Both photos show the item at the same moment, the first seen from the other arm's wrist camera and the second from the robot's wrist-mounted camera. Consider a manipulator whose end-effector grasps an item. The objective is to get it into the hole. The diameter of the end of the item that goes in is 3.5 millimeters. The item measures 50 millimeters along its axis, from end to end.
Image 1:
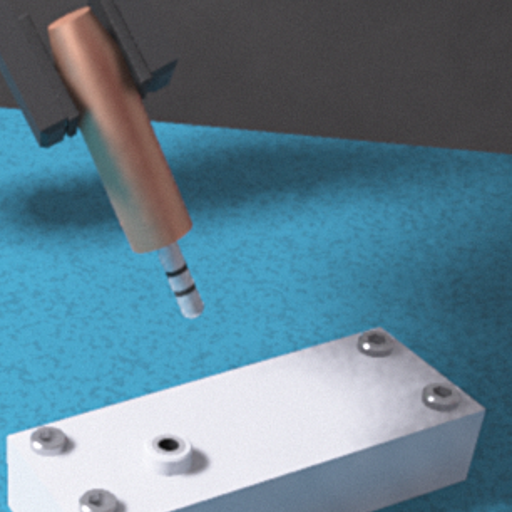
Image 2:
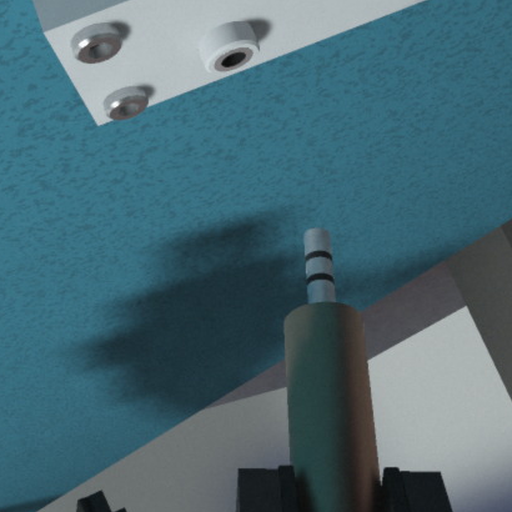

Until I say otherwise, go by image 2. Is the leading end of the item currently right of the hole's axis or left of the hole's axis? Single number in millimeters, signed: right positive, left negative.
1.2
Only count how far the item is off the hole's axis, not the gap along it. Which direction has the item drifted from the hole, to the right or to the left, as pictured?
It has drifted to the right.
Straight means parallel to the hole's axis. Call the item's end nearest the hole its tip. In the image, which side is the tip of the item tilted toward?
Right
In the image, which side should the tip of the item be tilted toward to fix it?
Left
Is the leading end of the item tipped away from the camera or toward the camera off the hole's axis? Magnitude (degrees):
Away, 23°
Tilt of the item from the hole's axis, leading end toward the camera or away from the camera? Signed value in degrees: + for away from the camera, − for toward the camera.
23
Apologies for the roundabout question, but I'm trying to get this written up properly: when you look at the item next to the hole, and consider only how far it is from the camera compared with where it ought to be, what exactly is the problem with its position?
It's too far from the camera
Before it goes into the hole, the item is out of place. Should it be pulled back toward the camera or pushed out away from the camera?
Pulled back
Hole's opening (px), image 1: (168, 444)
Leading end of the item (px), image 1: (195, 313)
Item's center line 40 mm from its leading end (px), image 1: (95, 80)
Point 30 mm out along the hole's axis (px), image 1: (182, 296)
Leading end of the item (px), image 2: (316, 232)
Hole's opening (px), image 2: (233, 59)
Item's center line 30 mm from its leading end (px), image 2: (332, 444)
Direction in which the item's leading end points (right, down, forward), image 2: [0.00, -0.78, 0.63]
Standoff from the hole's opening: 27.5 mm
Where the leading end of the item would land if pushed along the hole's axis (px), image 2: (243, 62)
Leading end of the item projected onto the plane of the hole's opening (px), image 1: (181, 449)
